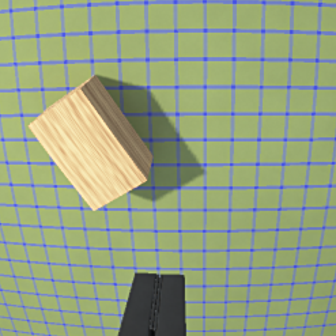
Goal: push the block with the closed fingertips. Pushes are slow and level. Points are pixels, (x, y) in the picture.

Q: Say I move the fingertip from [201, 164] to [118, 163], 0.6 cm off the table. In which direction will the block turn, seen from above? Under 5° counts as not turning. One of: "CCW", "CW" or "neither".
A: CW
